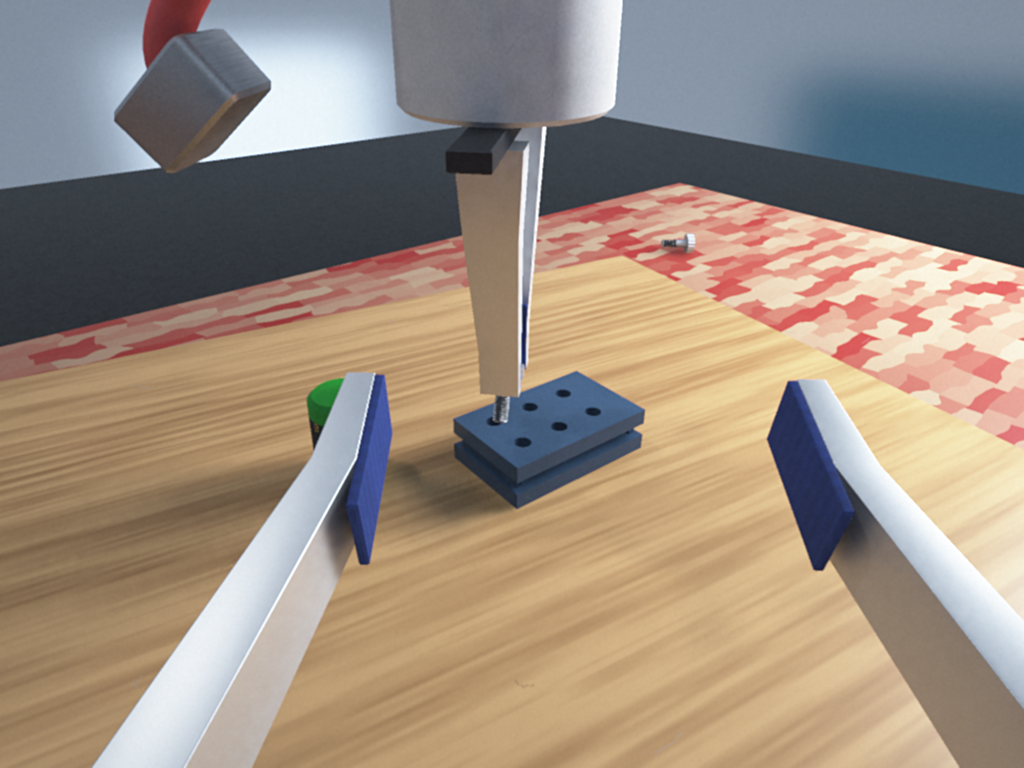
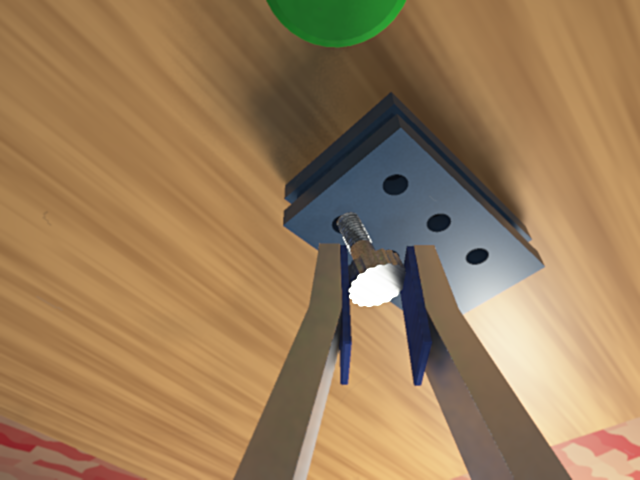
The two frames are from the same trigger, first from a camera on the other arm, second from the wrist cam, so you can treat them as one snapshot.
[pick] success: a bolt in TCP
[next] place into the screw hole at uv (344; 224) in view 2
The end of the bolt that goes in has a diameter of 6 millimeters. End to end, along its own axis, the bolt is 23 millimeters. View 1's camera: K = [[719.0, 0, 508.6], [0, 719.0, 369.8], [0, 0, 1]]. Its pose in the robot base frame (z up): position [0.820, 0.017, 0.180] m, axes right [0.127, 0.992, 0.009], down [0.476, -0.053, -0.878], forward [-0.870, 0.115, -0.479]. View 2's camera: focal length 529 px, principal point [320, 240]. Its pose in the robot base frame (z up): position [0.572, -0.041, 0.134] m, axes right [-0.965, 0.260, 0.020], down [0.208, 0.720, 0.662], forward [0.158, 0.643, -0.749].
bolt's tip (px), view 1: [499, 420]
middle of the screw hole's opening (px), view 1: [522, 442]
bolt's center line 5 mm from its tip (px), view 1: [501, 408]
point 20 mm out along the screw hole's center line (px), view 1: [523, 398]
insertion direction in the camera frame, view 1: [-0.01, 0.88, 0.48]
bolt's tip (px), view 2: [347, 220]
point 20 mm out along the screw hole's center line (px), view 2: [348, 275]
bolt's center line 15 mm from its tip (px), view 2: [367, 261]
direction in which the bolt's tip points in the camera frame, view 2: [-0.28, -0.68, 0.68]
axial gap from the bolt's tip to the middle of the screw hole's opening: 9 mm
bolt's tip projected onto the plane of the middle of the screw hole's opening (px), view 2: [345, 198]
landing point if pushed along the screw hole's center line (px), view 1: [499, 440]

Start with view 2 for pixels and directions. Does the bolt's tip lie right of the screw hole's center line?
yes

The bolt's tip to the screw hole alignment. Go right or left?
left

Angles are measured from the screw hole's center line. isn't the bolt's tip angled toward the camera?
yes

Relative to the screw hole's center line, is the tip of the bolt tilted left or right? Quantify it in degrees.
14 degrees left

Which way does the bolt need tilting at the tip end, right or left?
Right

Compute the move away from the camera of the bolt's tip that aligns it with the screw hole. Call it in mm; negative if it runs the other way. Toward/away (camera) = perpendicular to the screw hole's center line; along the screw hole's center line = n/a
9

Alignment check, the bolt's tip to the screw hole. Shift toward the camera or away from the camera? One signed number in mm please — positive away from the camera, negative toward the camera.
9

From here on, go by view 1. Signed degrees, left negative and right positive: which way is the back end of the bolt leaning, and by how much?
+5°

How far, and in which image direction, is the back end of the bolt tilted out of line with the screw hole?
5° to the right
